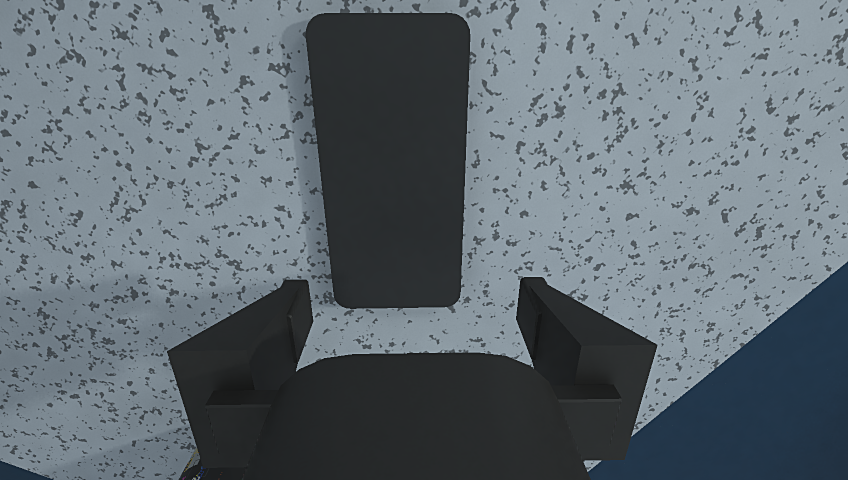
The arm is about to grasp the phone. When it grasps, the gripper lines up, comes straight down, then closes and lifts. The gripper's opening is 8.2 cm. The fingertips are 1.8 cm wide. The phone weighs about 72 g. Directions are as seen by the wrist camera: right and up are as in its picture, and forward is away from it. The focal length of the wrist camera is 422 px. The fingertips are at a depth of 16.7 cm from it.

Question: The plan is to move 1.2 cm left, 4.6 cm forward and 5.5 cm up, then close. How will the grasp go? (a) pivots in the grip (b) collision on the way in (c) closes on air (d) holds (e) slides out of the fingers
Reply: d

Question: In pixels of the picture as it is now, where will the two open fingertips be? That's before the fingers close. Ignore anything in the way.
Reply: (311, 179) and (474, 178)

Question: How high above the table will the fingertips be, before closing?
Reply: 0.2 cm
